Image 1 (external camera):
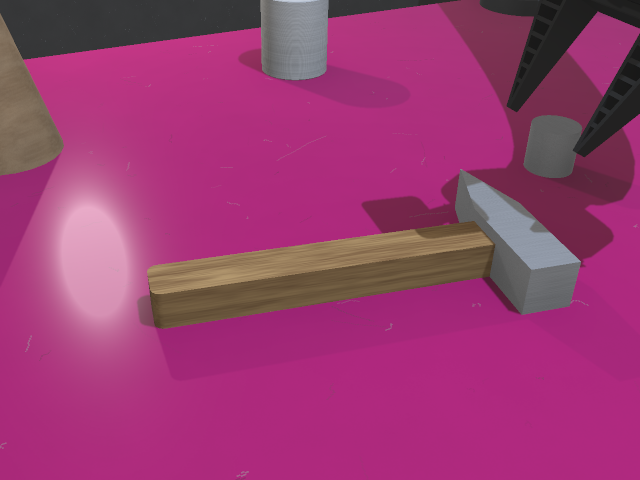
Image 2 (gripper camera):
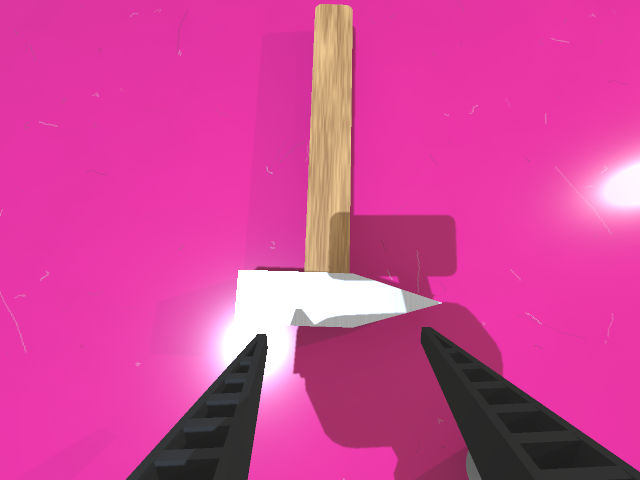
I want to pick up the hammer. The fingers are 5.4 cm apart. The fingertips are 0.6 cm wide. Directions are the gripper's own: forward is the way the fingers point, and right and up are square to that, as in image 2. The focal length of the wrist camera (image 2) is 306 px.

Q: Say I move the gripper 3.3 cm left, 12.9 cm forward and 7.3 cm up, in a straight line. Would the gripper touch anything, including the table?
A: Yes.

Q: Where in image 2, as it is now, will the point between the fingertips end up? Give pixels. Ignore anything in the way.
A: (274, 126)
